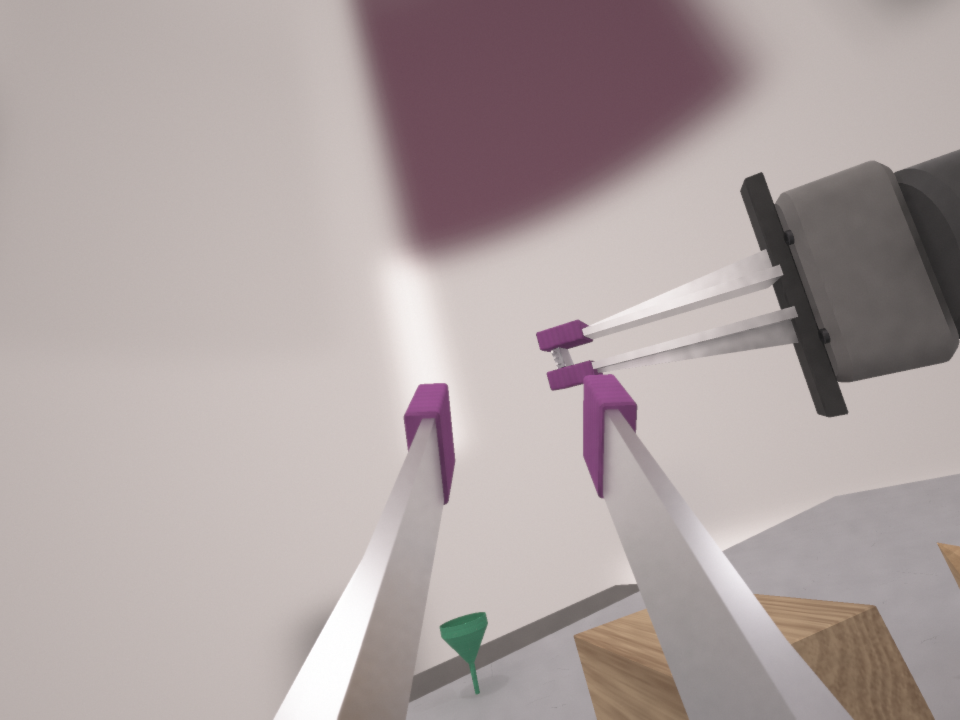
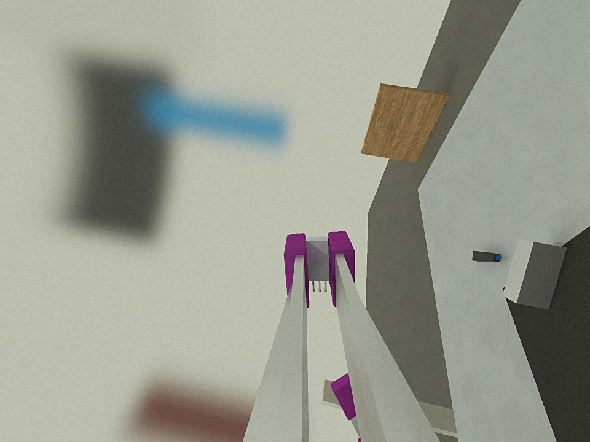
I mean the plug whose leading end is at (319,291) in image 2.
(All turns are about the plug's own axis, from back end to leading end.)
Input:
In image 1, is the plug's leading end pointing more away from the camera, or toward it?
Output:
Toward
